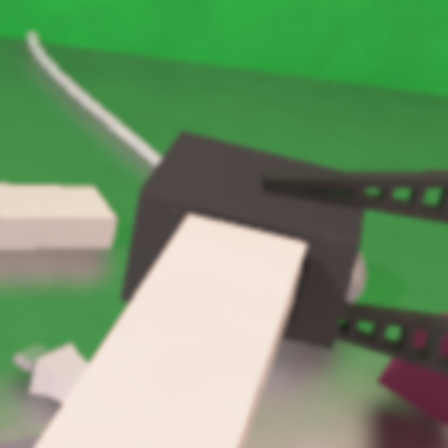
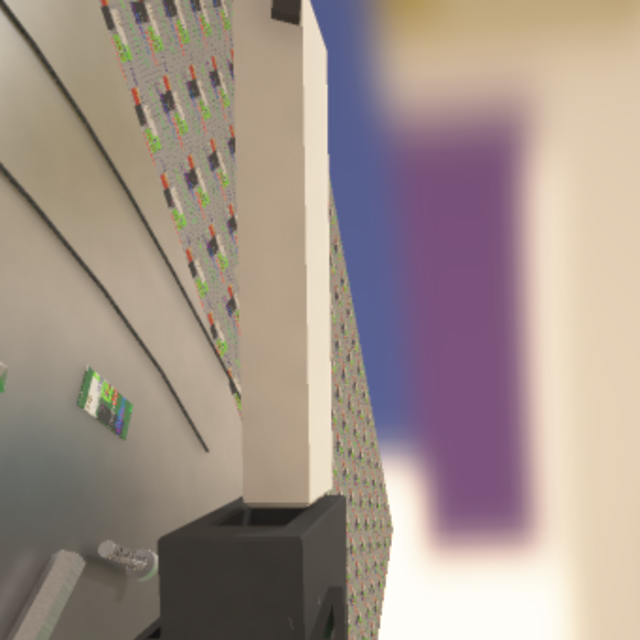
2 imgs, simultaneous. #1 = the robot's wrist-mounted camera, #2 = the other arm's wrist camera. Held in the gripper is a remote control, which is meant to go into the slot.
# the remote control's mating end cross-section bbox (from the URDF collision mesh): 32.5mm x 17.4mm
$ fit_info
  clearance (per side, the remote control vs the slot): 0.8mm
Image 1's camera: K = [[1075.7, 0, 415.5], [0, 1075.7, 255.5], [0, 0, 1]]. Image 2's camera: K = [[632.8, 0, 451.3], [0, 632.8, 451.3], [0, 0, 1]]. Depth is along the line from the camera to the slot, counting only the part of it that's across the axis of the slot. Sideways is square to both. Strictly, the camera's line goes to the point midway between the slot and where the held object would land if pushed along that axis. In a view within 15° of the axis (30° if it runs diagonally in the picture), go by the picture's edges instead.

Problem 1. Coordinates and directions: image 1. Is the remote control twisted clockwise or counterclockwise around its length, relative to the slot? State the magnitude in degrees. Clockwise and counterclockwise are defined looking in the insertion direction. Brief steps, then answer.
Across its tip, its midline runs from (189, 242) to (294, 268)
Matched to the slot, that would run from (189, 242) to (294, 269)
So it's rolled about 0°
=> 0°

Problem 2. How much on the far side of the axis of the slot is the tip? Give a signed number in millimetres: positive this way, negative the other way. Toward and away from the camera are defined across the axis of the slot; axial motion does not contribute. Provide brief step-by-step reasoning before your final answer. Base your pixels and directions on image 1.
Image 1: tip at (242, 255), slot at (239, 274)
Image 2: tip at (292, 499), slot at (265, 512)
Let g be the gap along the axis, d the offset away from image 1's camera, and s the offset to the right in image 1
s ≈ -1.1 mm
In image 1 it looks -5.2 mm out along the axis: 0.42 g + 0.91 d = -5.2
In image 2 it looks 3.3 mm out along the axis: 0.98 g + 0.07 d - 0.17 s = 3.3
Solving: g = 3.7 mm, d = -7.4 mm
=> -7.4

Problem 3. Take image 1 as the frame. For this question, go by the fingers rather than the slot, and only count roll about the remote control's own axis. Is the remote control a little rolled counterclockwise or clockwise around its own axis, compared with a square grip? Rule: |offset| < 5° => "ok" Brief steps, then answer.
Across its tip, its midline runs from (189, 242) to (294, 268)
Square in the fingers, that would run from (189, 255) to (296, 255)
So it's rolled about 15° clockwise
=> clockwise

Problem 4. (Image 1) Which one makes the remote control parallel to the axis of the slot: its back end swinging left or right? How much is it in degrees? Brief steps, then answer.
Tip at (242, 255)
50 mm back along its center line: (204, 336)
If it were straight, that would be at (212, 337)
The difference has a component of 7.8 px left
At about 4.34 px/mm, that's 7.8 / 4.34 = 1.8 mm
Its back end leans asin(1.8 / 50) = 2° that way, so its tip points right
=> 2° right
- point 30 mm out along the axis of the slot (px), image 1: (223, 321)
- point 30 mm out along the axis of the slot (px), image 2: (262, 407)
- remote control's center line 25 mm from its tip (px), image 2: (290, 412)
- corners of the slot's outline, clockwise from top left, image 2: (210, 525), (251, 502), (311, 502), (283, 525)
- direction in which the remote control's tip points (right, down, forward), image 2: [0.00, 1.00, 0.06]
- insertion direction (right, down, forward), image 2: [0.00, 1.00, 0.10]
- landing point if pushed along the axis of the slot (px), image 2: (292, 512)
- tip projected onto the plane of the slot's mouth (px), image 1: (244, 250)

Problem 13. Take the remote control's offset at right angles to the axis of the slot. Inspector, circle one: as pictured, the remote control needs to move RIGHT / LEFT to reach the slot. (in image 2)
Left

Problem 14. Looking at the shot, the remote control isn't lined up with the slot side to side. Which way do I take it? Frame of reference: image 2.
Left
